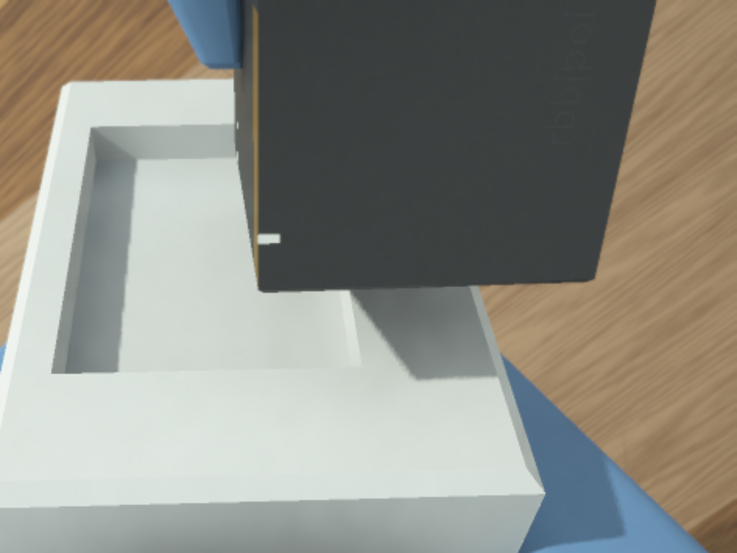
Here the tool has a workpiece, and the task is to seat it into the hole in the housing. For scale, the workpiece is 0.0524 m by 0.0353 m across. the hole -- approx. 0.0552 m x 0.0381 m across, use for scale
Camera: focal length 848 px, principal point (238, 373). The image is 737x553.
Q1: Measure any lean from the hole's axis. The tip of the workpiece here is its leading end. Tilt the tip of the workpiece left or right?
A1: Left

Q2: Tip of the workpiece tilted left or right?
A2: Right

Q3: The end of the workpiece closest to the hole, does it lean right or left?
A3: It leans right.

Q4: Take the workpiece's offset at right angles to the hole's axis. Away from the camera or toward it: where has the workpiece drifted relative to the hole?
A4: Toward it

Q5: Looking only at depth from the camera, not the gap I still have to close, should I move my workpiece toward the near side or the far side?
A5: Toward the far side.

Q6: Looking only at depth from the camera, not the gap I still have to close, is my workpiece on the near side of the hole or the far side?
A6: It's on the near side.

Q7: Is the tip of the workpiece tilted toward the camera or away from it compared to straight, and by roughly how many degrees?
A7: Toward the camera, 17°

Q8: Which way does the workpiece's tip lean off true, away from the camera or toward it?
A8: Toward

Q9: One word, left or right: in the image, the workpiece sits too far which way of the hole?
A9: right
